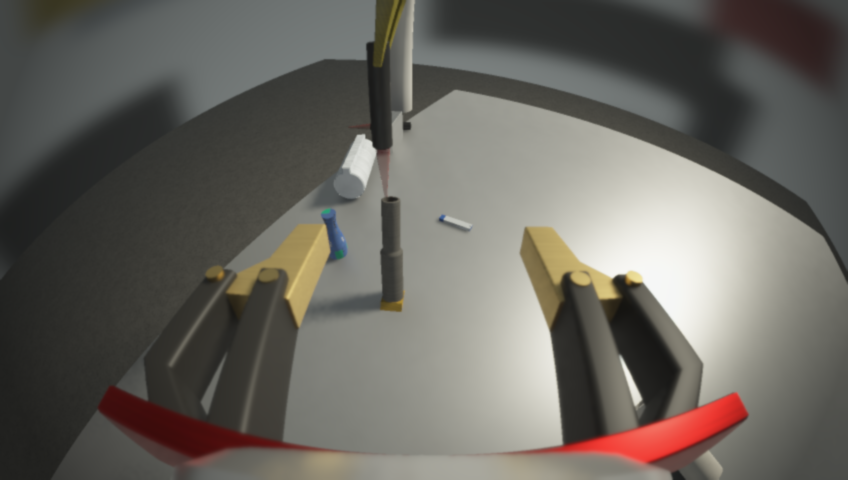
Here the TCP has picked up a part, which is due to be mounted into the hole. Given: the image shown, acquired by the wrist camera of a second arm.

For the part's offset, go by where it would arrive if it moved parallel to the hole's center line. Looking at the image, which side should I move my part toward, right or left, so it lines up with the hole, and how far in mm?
Right, 3.4 mm
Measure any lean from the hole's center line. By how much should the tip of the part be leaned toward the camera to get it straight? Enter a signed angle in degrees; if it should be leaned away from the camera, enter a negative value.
13°
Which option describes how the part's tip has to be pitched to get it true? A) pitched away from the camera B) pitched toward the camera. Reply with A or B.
B
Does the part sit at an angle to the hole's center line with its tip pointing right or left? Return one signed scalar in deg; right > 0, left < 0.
2
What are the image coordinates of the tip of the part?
[385, 196]
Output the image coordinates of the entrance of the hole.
[390, 199]
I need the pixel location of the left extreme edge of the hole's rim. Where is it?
[382, 199]
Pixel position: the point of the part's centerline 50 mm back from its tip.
[381, 133]
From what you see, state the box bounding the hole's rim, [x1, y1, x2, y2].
[382, 196, 398, 201]
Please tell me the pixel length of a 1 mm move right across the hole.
1.3
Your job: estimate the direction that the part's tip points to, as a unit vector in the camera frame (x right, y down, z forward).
[-0.01, 0.77, 0.64]
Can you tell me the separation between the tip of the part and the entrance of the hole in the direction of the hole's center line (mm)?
2.8 mm
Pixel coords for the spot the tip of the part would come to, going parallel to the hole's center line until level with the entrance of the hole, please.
[385, 199]
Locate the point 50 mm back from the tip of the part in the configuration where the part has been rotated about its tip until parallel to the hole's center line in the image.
[385, 129]
